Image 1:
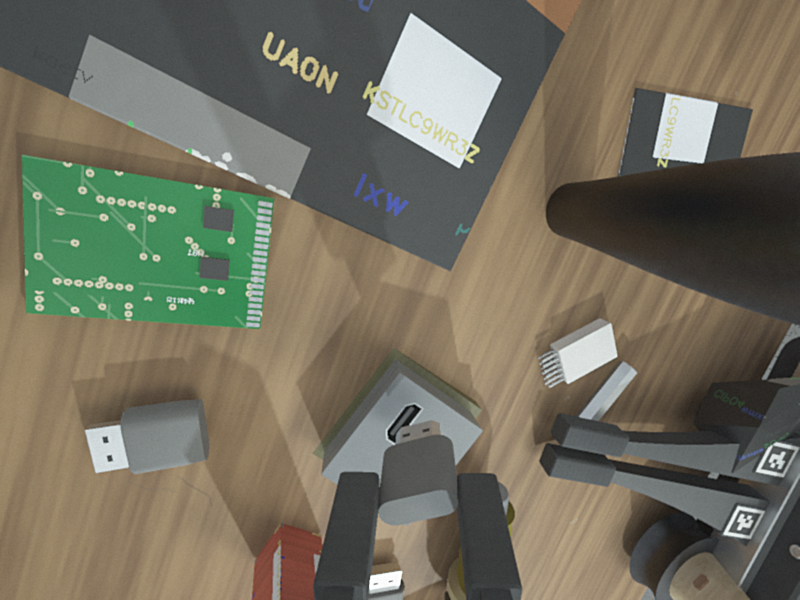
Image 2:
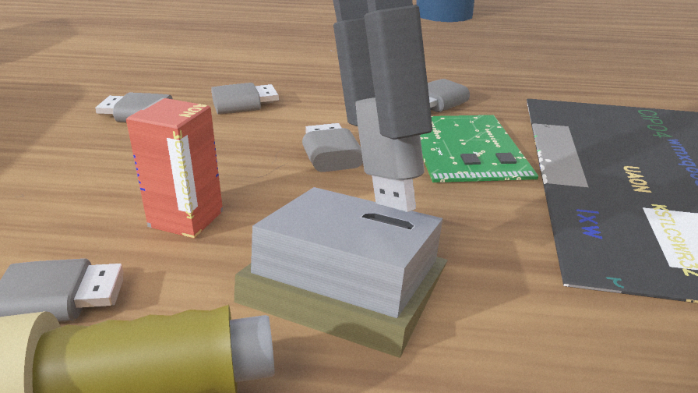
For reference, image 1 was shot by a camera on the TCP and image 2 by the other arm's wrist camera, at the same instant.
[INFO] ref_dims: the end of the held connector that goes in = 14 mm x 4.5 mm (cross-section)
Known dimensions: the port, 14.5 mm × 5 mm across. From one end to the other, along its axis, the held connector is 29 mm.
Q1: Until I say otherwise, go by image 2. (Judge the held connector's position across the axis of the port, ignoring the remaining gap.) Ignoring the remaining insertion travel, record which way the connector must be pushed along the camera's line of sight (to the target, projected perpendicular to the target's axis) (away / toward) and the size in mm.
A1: Away, 3.8 mm
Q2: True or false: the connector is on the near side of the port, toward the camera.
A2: True
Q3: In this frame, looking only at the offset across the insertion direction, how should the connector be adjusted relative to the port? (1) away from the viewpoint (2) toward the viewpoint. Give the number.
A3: 1
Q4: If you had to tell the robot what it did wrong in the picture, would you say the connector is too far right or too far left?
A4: I'd say it's too far right.
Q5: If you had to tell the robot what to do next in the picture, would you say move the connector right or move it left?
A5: I'd say move it left.
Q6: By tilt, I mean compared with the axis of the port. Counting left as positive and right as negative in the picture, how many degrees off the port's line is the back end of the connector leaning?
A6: 14°
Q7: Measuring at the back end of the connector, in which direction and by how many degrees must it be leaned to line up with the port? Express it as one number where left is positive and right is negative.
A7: -14°
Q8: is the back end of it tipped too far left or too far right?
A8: left
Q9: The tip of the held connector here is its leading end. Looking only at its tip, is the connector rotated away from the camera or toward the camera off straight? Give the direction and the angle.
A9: Toward the camera, 4°
